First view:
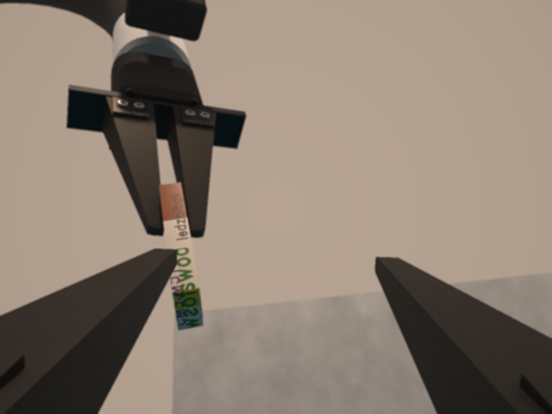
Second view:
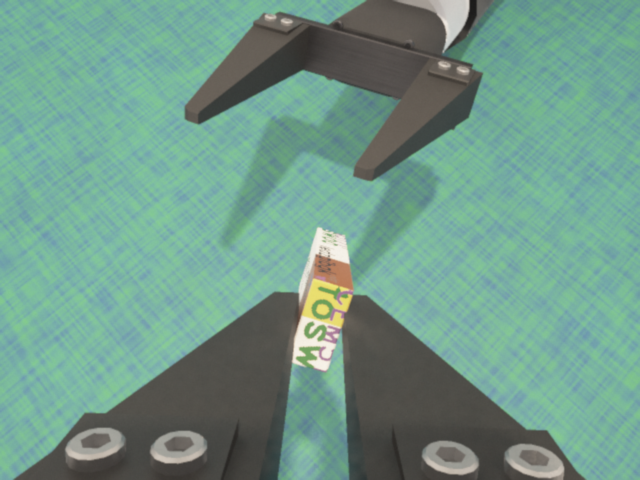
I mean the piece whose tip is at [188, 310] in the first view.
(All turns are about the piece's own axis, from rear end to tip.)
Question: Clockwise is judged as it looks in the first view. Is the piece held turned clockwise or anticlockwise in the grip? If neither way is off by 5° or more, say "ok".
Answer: Anticlockwise
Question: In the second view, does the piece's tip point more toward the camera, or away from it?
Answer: Away
